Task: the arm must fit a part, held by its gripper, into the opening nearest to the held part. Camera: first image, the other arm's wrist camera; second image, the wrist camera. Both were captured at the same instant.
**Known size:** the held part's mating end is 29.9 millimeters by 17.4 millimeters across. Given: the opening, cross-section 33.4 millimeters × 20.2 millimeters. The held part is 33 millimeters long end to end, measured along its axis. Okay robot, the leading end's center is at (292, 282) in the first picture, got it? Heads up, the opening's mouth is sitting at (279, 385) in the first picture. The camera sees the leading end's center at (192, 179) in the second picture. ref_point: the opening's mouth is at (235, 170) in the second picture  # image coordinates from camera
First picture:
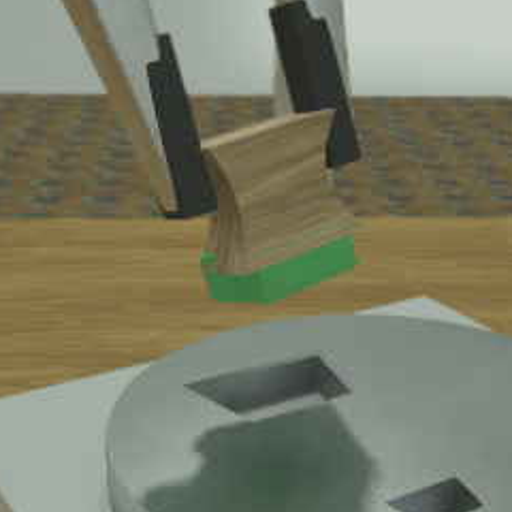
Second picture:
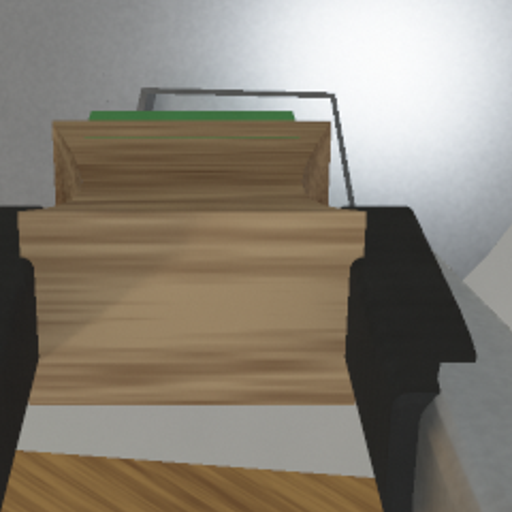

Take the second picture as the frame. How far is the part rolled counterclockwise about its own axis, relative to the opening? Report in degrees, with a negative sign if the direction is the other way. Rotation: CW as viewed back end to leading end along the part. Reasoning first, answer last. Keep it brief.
Across its leading end, its midline runs from (71, 179) to (312, 179)
Matched to the opening, that would run from (71, 179) to (312, 179)
So it's rolled about 0°
Answer: 0
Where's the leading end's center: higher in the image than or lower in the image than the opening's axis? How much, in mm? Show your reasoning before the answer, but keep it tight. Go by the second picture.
Leading end at (192, 179), opening at (235, 170)
Gap along the axis ≈ 23.7 mm
Pushed straight in, it lands at (219, 162)
Its miss has a component of 8.6 px up in the image
Scale that way ≈ 7.34 px/mm
Offset = 8.6 / 7.34 = 1.2 mm
Answer: 1.2 mm higher
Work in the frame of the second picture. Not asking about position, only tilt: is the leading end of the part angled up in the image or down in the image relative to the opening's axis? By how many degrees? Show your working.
Leading end at (192, 179)
30 mm back along its center line: (192, 296)
If it were straight, that would be at (138, 213)
The difference has a component of 84.3 px down in the image
At about 10.93 px/mm, that's 84.3 / 10.93 = 7.7 mm
Its back end leans asin(7.7 / 30) = 15° that way, so its leading end points up in the image
Answer: 15° up
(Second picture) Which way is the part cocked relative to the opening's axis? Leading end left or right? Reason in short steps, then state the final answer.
Leading end at (192, 179)
30 mm back along its center line: (192, 296)
If it were straight, that would be at (138, 213)
The difference has a component of 50.5 px right
At about 10.89 px/mm, that's 50.5 / 10.89 = 4.6 mm
Its back end leans asin(4.6 / 30) = 9° that way, so its leading end points left
Answer: Left
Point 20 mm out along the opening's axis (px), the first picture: (280, 299)
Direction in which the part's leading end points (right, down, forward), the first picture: [0.25, 0.95, 0.17]
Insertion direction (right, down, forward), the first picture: [-0.03, 0.95, 0.30]
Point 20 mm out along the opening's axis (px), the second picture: (214, 186)
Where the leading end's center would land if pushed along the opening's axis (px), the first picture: (290, 385)
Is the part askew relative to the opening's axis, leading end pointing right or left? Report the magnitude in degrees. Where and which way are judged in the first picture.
16° right
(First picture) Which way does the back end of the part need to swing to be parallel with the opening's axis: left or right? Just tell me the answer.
Right
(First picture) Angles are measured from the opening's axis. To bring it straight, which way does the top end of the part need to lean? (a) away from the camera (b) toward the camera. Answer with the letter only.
b
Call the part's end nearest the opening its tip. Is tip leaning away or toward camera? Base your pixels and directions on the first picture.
toward
